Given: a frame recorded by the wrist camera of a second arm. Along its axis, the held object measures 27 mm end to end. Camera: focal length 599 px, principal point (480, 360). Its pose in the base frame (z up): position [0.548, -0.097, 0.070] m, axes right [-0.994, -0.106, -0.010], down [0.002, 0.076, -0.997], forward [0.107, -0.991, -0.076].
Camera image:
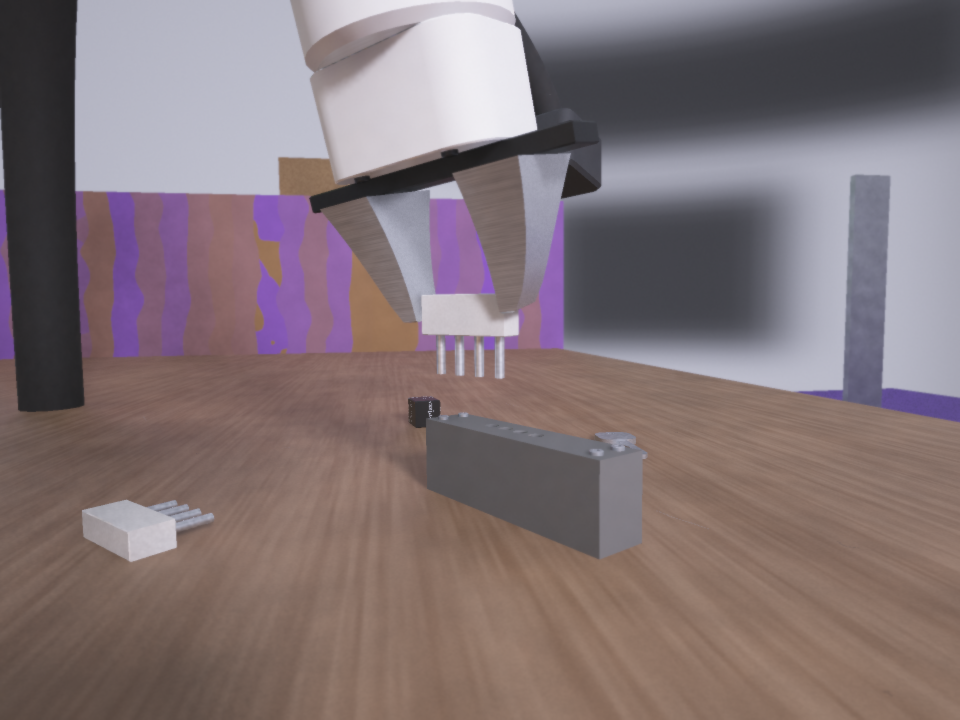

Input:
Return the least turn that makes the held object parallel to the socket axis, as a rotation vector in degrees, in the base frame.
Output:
[1, 0, 0]

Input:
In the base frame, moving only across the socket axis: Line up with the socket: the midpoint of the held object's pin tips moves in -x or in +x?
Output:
-x

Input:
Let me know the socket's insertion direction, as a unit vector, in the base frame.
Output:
[0.00, 0.00, -1.00]

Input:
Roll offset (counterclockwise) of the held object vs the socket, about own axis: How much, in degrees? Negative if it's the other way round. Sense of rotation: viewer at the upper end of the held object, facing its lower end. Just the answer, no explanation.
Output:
19

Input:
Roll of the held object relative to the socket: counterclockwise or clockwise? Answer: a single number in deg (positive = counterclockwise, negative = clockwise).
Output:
19

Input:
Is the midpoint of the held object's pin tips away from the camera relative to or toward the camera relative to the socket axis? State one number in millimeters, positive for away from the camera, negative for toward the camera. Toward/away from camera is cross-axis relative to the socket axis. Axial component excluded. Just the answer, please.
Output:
-10.2

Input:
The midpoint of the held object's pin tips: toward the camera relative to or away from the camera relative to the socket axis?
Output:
Toward

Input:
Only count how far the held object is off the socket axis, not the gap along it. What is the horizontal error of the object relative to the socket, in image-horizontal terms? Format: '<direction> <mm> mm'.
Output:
left 14.9 mm

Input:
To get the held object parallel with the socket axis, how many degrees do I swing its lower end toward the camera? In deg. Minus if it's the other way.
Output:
1

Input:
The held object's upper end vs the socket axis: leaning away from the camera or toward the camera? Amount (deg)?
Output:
Toward, 1°

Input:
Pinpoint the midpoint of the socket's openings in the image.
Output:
(512, 430)

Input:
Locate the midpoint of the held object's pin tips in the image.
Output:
(469, 375)

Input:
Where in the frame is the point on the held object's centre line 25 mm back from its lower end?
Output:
(468, 301)

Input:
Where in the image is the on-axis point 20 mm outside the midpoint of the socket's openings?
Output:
(512, 374)

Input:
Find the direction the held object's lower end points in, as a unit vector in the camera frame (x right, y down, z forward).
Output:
[0.01, 1.00, 0.09]

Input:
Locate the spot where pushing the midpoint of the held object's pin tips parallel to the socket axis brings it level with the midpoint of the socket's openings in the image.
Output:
(470, 436)
